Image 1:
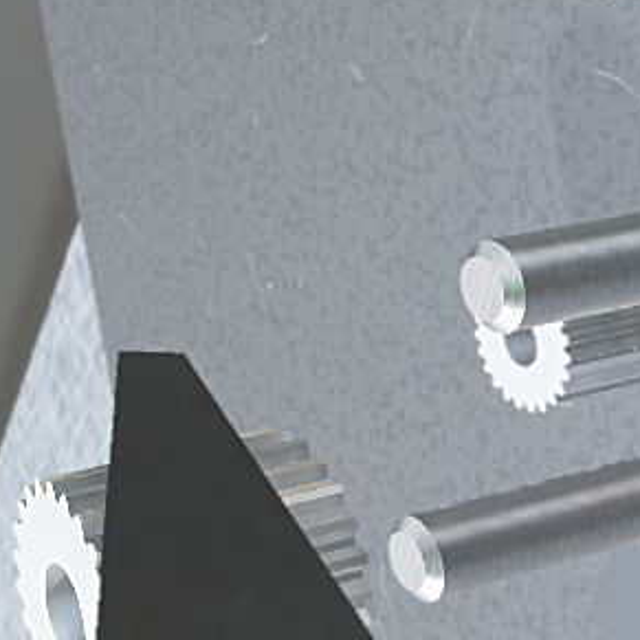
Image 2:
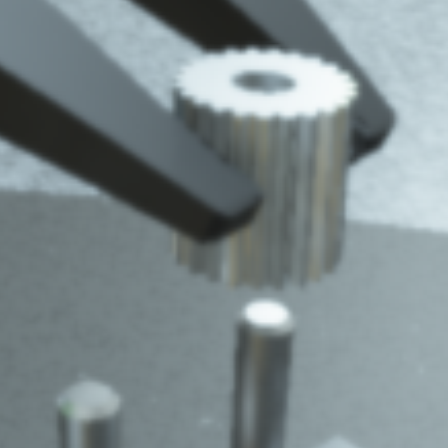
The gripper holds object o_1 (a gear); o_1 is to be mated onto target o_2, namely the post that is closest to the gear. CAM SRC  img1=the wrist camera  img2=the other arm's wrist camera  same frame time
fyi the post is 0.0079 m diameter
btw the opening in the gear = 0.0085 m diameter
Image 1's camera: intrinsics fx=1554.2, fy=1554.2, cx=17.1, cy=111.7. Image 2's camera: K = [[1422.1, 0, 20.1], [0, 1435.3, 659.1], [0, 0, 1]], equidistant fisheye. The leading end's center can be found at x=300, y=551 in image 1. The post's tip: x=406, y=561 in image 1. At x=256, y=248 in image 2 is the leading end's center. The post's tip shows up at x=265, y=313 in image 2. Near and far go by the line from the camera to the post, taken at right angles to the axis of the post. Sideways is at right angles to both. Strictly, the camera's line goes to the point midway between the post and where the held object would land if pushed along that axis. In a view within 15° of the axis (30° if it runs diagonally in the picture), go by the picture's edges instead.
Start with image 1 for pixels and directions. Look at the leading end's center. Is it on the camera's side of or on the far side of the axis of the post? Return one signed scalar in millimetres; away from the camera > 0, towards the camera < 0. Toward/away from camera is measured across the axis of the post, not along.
-2

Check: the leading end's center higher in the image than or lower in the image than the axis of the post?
higher

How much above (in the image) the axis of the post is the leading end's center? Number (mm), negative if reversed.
3

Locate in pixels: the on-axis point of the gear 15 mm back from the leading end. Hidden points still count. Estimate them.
x=152, y=589

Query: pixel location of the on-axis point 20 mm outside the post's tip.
x=220, y=612

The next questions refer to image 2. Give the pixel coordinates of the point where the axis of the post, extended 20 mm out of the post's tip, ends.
x=273, y=181

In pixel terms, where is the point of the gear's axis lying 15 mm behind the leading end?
x=261, y=144

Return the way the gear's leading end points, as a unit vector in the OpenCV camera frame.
[0.05, 0.72, 0.70]

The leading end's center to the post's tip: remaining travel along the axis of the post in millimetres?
12 mm

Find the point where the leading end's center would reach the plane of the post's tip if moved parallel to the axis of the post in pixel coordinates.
x=252, y=325

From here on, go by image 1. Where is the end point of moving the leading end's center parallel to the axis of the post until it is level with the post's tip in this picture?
x=407, y=523

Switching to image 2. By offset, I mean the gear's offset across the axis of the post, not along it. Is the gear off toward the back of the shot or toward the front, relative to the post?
Toward the front

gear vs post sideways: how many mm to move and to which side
2 mm, right

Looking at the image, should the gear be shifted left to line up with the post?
No
